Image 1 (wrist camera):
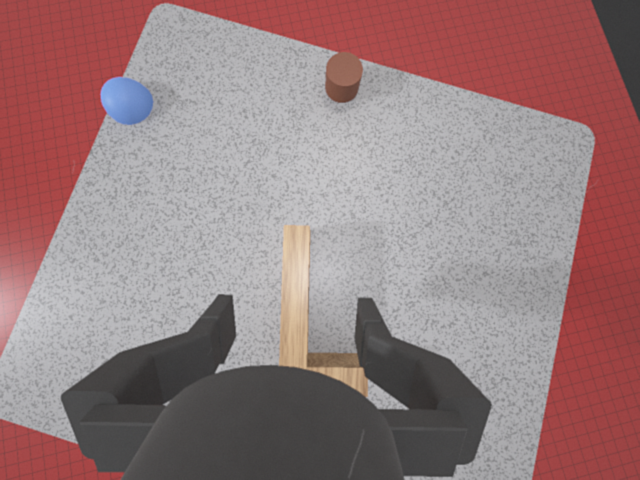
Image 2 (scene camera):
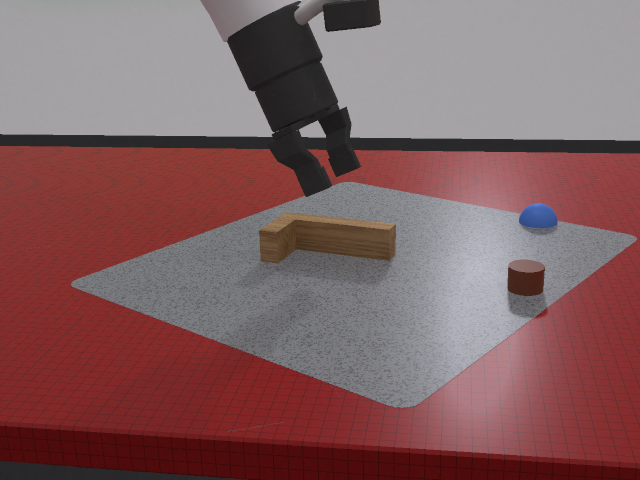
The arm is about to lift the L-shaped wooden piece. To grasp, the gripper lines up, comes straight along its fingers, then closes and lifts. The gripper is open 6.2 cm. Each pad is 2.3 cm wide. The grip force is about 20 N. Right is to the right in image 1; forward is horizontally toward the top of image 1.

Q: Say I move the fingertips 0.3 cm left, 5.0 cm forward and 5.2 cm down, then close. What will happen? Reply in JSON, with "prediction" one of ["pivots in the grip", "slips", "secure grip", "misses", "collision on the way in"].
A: {"prediction": "secure grip"}

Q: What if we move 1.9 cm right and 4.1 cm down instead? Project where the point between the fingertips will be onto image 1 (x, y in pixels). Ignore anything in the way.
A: [329, 305]

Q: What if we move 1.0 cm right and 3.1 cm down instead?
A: [314, 308]

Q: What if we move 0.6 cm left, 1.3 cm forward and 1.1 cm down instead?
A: [286, 290]

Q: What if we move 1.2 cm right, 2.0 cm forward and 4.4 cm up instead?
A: [319, 282]
